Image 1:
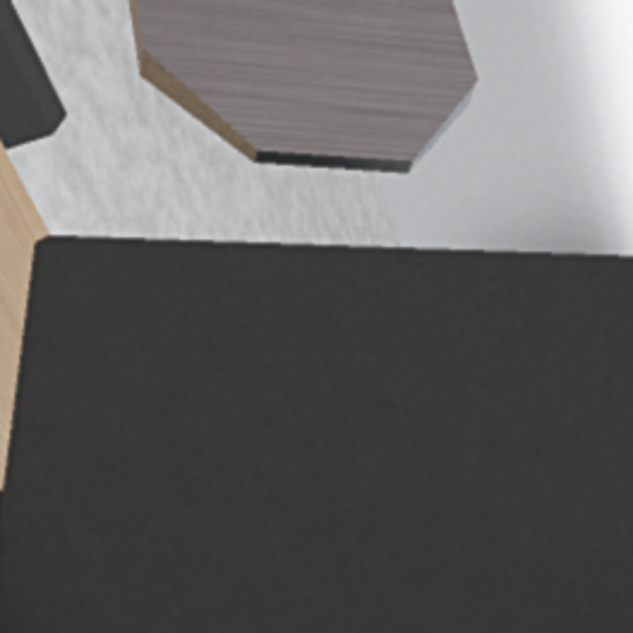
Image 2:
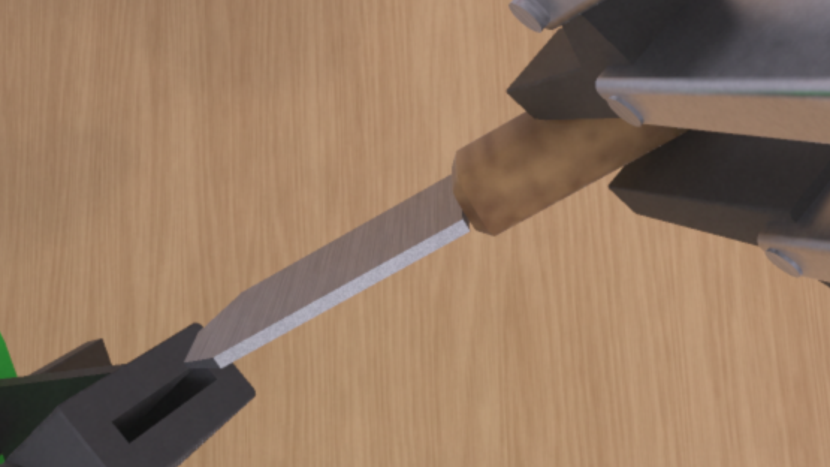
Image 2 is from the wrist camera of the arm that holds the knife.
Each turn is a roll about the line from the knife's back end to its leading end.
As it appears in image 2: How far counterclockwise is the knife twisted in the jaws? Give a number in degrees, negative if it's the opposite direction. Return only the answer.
1.3
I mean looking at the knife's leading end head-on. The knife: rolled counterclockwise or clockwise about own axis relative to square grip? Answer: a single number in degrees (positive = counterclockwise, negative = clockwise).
-1.3
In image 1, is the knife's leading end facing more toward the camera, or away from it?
Toward
